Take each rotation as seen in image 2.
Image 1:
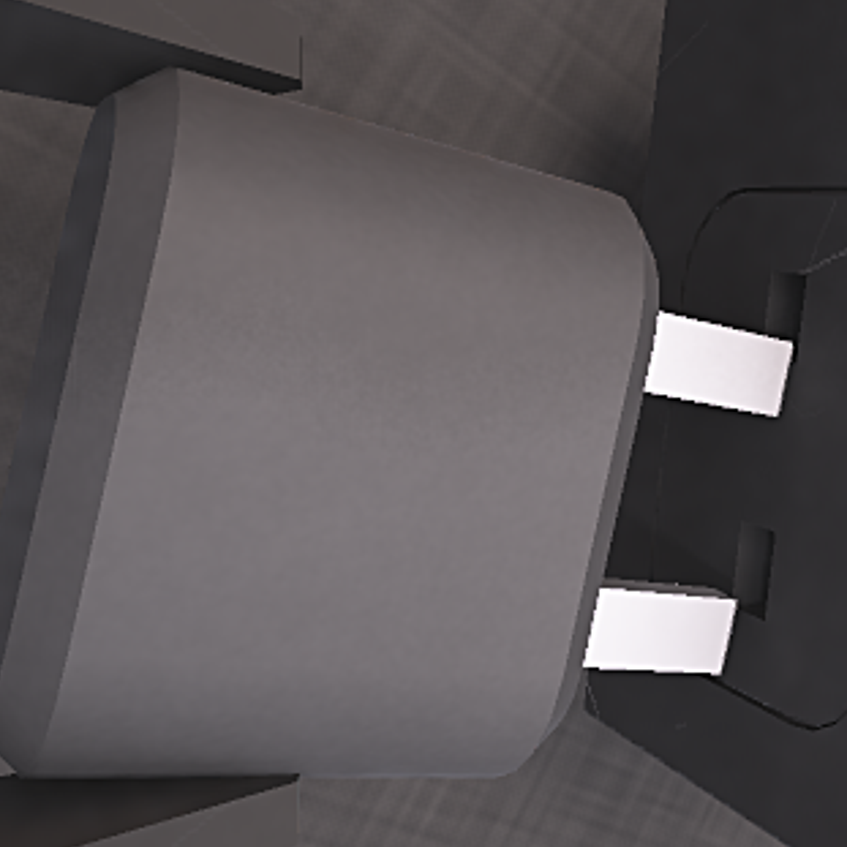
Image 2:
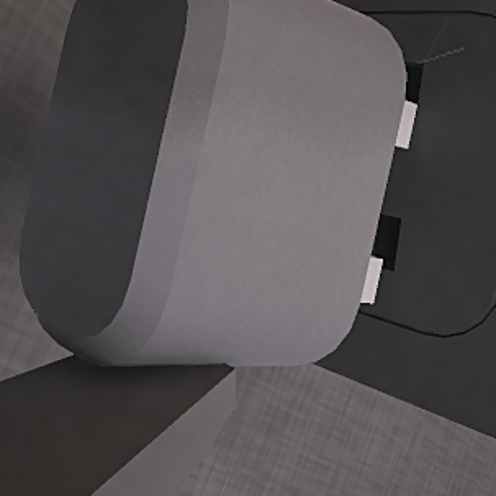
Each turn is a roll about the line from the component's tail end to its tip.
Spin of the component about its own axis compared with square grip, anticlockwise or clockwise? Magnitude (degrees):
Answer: 9° clockwise
